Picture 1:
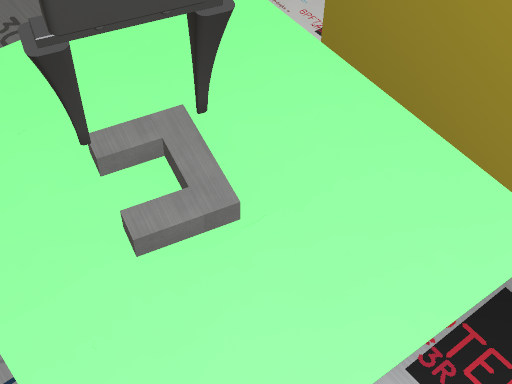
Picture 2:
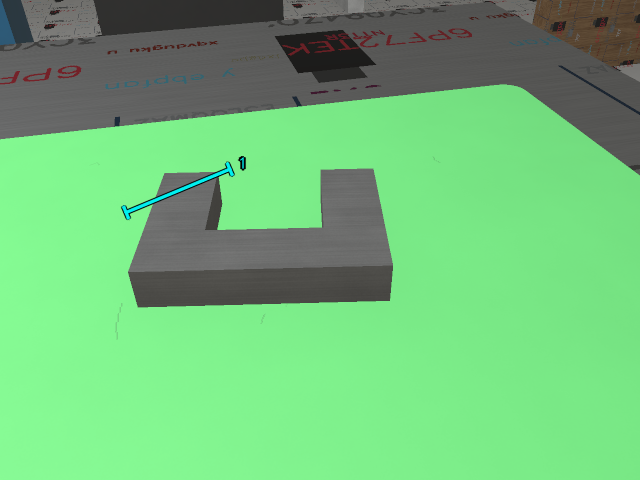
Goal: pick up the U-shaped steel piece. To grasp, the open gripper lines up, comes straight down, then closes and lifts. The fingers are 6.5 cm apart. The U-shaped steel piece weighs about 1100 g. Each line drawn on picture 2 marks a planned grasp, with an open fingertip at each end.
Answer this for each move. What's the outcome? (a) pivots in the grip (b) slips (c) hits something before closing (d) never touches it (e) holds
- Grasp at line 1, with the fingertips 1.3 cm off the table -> b
